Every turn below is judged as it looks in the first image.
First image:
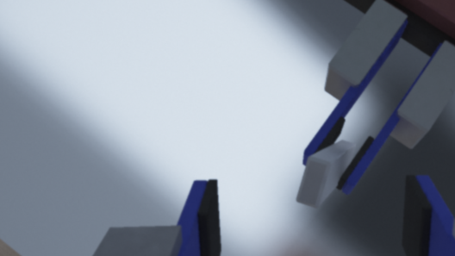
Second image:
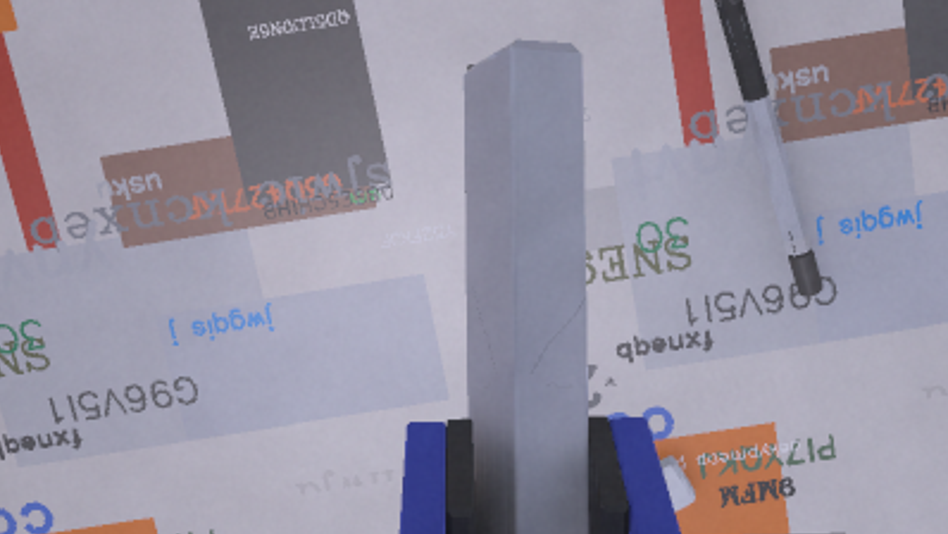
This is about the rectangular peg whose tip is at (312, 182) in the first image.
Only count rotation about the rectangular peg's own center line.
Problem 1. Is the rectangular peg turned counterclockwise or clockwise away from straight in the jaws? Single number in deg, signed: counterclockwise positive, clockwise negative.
17.2
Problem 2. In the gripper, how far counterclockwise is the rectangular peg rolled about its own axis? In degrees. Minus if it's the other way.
17.2
